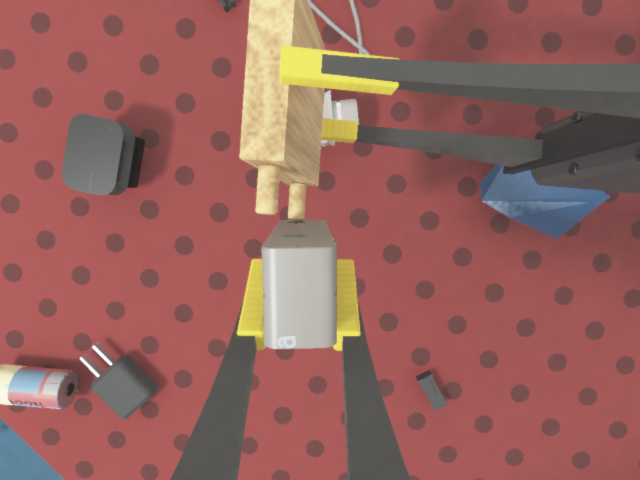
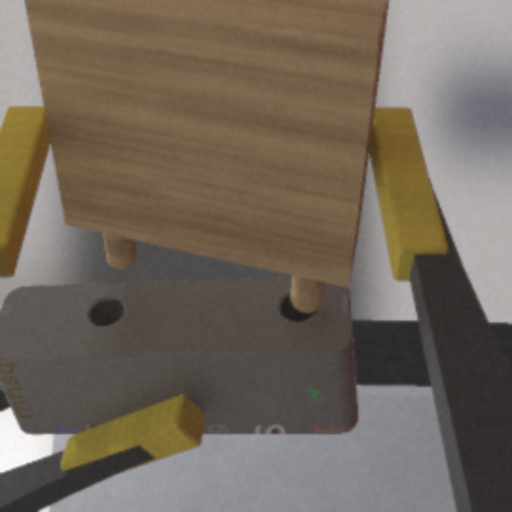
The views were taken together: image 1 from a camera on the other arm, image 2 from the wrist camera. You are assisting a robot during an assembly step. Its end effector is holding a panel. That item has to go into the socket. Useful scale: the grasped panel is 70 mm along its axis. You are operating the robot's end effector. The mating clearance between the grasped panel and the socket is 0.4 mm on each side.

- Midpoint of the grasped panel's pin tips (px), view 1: [283, 217]
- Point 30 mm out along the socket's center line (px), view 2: [176, 197]
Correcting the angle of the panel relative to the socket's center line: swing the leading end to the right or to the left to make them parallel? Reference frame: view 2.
Right
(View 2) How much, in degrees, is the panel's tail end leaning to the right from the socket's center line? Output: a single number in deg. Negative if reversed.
6
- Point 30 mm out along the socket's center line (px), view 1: [294, 138]
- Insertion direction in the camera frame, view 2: [0.14, 0.85, 0.51]
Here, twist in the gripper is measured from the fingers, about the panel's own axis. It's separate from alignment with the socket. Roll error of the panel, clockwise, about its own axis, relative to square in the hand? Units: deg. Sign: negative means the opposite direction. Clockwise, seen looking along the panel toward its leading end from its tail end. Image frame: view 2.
15
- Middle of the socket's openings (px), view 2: [200, 308]
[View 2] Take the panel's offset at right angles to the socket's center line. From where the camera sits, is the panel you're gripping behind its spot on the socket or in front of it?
Behind
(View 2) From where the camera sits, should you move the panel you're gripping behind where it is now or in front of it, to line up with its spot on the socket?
In front
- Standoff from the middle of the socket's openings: 3.4 mm
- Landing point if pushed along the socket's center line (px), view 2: [214, 290]
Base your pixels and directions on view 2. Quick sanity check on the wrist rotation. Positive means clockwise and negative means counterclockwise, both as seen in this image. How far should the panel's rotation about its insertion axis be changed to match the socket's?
-12°
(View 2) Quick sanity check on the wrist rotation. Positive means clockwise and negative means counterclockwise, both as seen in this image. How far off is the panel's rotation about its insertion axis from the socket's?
12°
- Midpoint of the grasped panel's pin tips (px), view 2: [212, 279]
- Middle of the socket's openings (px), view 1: [296, 227]
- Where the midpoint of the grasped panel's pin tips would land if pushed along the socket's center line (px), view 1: [283, 227]
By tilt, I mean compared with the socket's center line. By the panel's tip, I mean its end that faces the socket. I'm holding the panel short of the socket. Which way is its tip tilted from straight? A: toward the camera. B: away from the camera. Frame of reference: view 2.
B
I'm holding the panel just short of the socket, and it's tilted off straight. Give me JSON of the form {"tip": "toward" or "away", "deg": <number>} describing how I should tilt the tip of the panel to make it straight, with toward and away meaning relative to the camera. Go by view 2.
{"tip": "toward", "deg": 6}
